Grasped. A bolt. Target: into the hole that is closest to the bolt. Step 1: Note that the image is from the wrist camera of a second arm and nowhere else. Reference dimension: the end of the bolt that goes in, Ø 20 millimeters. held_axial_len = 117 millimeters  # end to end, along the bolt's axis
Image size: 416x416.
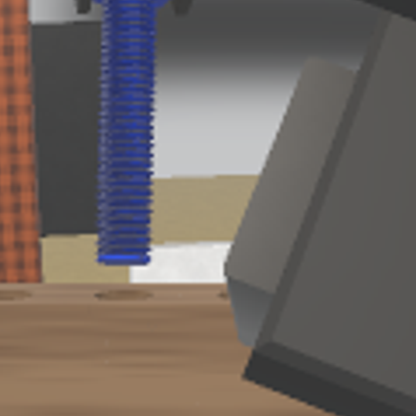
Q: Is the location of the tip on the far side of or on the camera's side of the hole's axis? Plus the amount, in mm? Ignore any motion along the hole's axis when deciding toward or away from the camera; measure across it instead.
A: Hard to tell from this view: probably between 3 mm to the camera's side and 24 mm to the far side. I'd look again from closer, or from another side.
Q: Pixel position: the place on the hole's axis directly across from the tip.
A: [123, 263]
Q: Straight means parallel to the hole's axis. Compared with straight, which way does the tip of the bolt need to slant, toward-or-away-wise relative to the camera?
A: Away from the camera
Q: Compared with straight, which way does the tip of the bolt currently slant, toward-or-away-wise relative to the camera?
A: Toward the camera
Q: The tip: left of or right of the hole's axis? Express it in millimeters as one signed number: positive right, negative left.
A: 0
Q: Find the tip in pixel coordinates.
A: [123, 263]
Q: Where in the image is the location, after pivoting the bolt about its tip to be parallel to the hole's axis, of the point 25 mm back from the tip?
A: [122, 190]
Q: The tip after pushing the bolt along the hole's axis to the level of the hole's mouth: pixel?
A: [124, 294]
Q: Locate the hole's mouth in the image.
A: [124, 295]
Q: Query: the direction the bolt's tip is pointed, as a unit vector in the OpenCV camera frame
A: [-0.02, 1.00, -0.05]
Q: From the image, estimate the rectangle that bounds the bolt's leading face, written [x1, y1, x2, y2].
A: [97, 260, 150, 266]
